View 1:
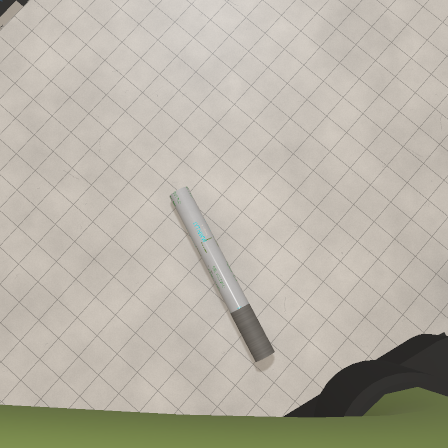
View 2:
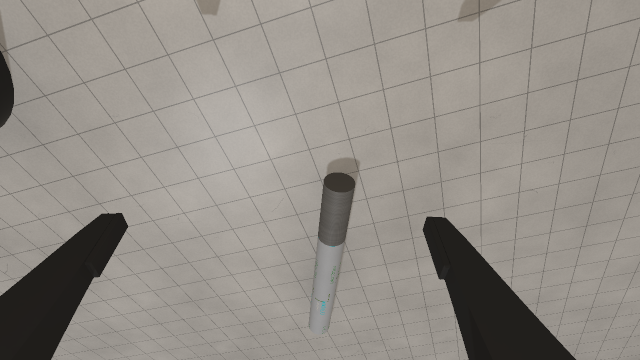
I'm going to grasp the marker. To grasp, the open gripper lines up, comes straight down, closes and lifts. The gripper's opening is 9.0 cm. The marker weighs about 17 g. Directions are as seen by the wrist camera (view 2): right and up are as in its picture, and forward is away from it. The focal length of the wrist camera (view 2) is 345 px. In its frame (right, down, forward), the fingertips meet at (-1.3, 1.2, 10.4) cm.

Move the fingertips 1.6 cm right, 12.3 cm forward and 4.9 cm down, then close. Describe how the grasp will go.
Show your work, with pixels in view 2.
Open fingertips: (256, 272) and (392, 273)
Their height above the table: 0.5 cm
Way in: clear.
The fingers overlap it by 1.1 cm from their tips.
Width at the pads: 1.5 cm
Once gripped, the pads press on it head-on.
Weight: about 17 g
Center of mass: (327, 267), 1.0 cm horizontally from the middle of where it's gripped
The pads can hold that.
Answer: It's held firmly, and lifts cleanly.
